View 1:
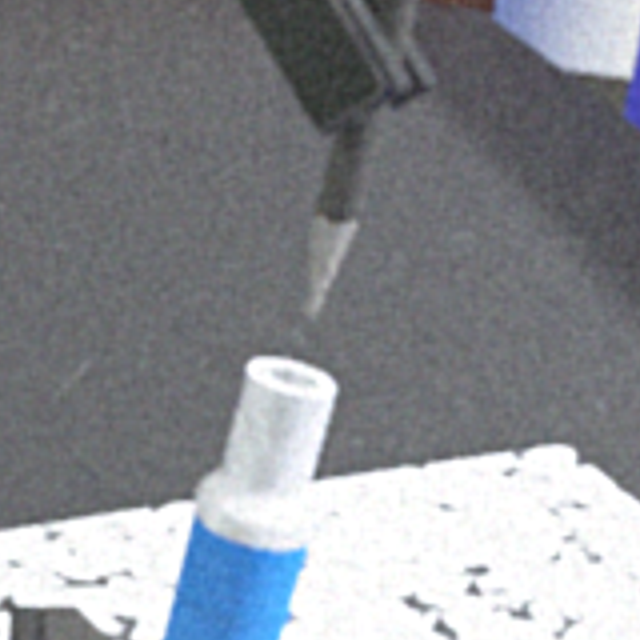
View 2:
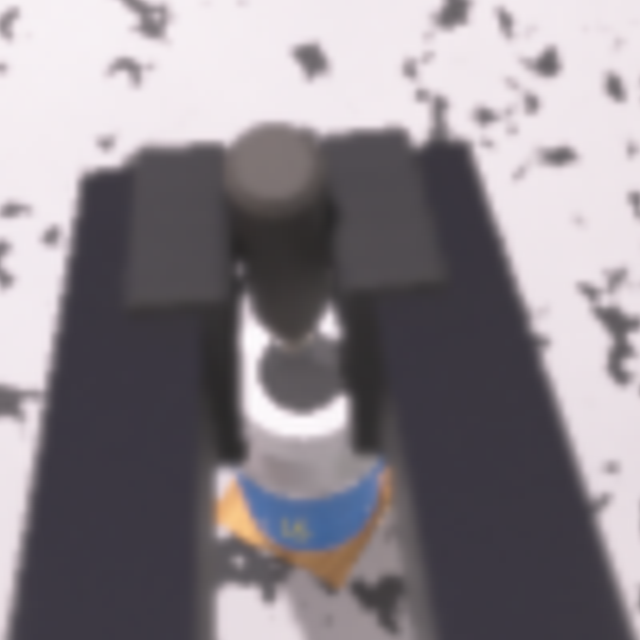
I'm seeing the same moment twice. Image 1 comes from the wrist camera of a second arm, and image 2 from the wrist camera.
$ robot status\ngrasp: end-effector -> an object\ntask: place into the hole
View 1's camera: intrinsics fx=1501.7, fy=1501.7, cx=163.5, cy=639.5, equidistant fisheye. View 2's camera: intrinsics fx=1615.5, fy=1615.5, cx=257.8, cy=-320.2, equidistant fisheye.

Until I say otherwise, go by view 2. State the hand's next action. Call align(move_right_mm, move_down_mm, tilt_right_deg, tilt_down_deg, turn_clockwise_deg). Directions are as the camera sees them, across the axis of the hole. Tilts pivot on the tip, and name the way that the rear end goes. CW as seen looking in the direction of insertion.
align(0.7, 0.0, 0, 0, 0)
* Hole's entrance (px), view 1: x=292, y=377
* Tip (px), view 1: x=309, y=316
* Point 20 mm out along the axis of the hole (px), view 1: x=318, y=276
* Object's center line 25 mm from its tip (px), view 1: x=344, y=186
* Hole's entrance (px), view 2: x=302, y=370
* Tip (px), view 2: x=294, y=348
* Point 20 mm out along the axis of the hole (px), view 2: x=299, y=332
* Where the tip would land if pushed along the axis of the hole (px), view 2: x=296, y=370
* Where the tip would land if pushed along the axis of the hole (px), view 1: x=293, y=376

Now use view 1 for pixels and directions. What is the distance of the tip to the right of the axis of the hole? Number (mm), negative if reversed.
0

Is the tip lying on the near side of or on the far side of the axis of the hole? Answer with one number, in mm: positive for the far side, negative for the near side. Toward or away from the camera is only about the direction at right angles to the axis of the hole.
1

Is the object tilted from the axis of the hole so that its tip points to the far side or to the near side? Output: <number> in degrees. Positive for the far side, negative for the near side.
0
